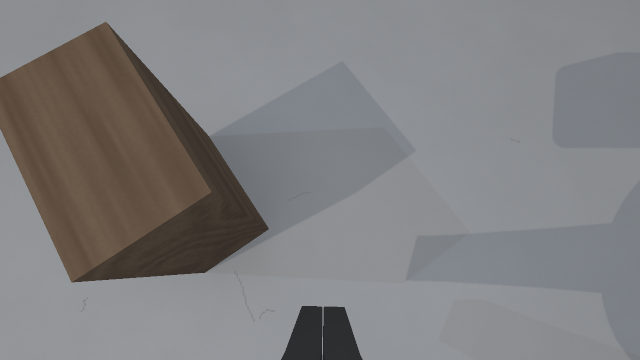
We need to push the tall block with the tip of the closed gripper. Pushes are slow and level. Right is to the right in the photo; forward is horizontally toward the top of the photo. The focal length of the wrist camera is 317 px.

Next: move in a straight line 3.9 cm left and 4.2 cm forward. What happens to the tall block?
It slides, and turns counterclockwise by about 20° (seen from above).

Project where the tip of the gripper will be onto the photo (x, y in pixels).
[186, 174]
